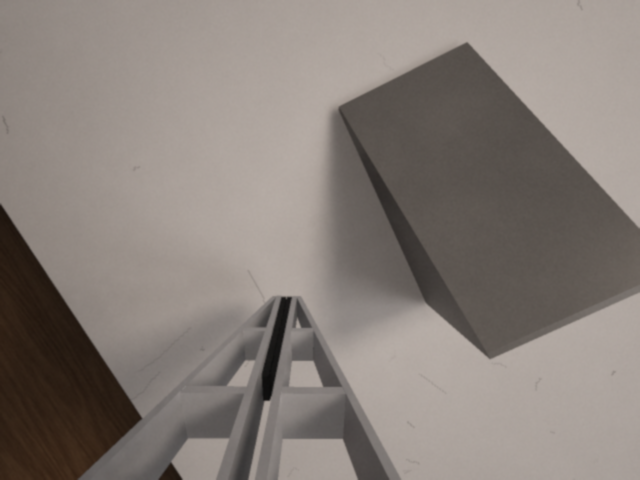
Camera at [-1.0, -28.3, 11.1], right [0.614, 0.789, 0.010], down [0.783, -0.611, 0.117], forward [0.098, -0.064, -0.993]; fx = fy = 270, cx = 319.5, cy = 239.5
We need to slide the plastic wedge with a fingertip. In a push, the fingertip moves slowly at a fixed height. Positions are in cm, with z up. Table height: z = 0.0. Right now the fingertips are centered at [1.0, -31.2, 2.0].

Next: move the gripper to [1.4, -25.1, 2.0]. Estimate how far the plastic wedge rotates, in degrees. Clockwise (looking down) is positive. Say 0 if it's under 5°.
13

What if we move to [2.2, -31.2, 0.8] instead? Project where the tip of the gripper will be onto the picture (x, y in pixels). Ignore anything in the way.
[309, 317]
